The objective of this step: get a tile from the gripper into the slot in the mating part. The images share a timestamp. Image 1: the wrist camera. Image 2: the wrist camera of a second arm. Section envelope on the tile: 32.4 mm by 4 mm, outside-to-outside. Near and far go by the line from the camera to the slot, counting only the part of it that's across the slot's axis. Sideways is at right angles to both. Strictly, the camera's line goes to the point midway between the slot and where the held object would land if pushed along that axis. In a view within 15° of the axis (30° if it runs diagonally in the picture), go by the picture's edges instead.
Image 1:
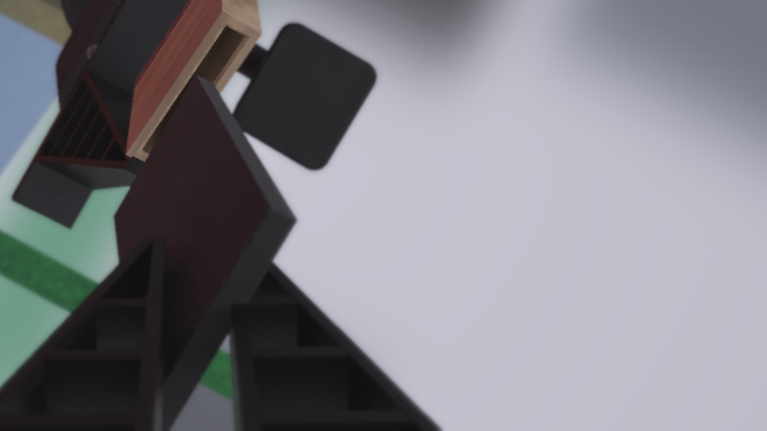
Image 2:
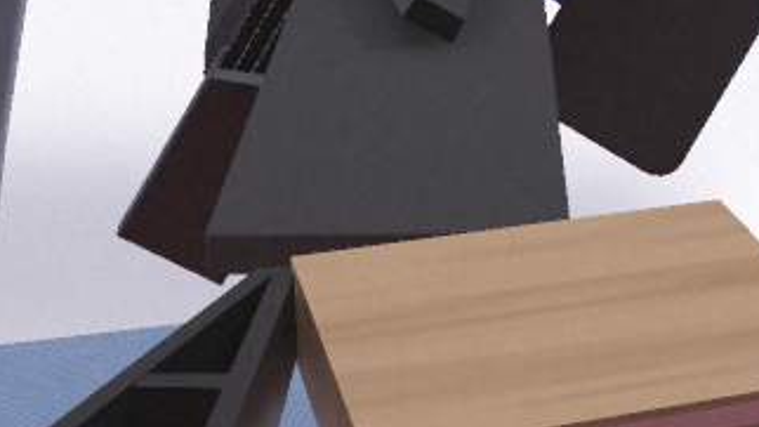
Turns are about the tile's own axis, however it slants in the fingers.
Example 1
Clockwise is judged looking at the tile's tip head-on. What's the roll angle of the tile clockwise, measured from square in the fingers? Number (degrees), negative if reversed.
-31

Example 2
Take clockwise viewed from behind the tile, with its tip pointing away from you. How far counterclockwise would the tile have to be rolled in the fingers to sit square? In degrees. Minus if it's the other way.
31

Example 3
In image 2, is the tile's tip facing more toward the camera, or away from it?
toward

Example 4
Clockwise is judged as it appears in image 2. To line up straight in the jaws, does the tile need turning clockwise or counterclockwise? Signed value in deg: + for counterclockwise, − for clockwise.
-31
